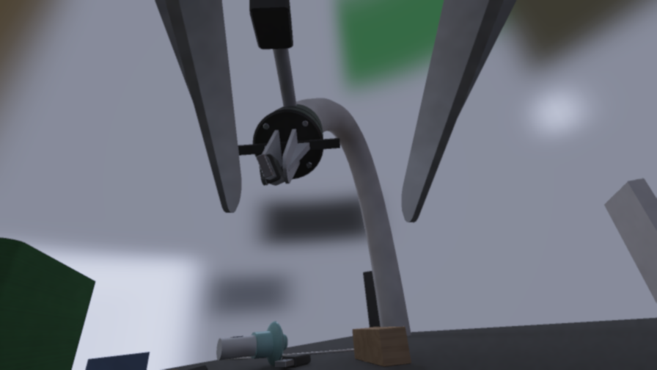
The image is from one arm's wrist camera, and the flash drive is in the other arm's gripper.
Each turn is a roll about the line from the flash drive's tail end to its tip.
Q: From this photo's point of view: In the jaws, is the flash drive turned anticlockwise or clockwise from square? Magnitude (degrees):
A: Anticlockwise, 19.0°
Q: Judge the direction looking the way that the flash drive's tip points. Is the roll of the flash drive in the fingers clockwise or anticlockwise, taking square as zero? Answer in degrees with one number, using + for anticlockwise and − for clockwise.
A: -19.0
